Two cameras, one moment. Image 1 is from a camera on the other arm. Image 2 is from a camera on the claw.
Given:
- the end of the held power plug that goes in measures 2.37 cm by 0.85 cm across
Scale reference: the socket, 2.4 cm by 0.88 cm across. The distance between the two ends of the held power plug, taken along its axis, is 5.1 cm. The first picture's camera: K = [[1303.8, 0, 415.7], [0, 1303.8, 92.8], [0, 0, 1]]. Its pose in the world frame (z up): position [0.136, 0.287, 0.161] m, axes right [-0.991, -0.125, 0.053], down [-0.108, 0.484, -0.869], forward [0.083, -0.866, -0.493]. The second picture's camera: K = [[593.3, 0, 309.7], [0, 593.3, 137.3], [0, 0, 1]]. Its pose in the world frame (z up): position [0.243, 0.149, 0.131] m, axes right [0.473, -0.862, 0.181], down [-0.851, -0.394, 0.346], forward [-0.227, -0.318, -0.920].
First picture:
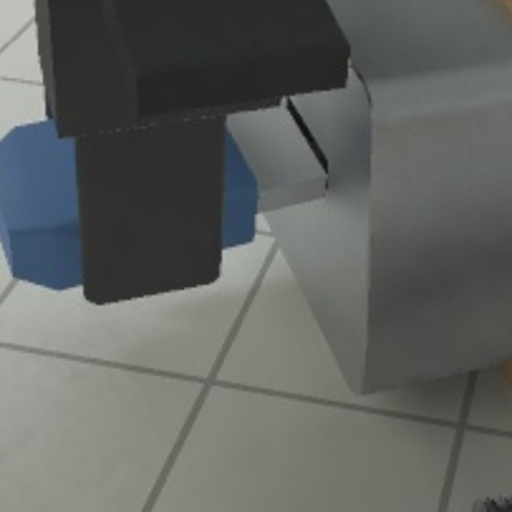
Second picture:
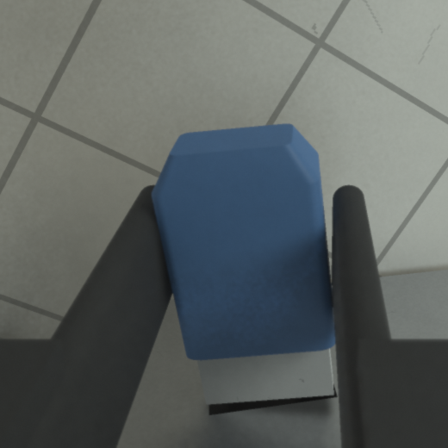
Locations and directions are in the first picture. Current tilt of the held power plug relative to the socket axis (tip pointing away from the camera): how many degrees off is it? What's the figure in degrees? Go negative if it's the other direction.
+4
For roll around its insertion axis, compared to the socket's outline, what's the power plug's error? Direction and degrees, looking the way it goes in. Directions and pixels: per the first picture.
Clockwise 10°
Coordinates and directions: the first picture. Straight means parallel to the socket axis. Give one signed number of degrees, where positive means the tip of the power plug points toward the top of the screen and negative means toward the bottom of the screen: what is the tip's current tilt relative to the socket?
3
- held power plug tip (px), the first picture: (298,147)
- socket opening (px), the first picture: (306,146)
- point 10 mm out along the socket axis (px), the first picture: (249,155)
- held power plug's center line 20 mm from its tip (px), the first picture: (186,173)
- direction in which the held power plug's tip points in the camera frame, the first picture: [0.89, -0.19, 0.42]
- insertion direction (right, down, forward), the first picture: [0.93, -0.14, 0.34]
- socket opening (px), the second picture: (271,388)
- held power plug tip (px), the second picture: (271,383)
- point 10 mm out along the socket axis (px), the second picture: (270,346)
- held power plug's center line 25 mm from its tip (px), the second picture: (254,273)
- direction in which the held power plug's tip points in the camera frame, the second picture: [0.10, 0.93, 0.36]
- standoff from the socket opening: 1.3 mm
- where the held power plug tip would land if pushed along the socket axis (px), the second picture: (271,389)
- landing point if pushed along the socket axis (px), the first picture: (306,146)
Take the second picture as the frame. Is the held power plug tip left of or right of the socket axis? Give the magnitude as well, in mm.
0.0 mm
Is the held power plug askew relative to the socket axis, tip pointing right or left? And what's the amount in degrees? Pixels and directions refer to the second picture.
6 deg right
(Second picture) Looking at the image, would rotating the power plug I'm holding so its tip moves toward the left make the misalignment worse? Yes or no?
No
